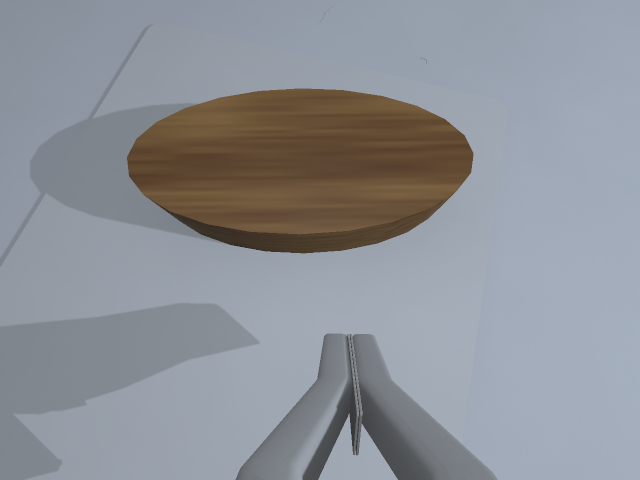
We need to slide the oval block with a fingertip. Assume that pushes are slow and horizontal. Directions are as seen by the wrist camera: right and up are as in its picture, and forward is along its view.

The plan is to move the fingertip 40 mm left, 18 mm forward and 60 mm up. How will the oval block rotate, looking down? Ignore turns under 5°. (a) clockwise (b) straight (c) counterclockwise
a

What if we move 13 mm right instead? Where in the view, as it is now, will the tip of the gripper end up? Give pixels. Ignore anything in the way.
(386, 352)

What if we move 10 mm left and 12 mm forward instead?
(319, 340)
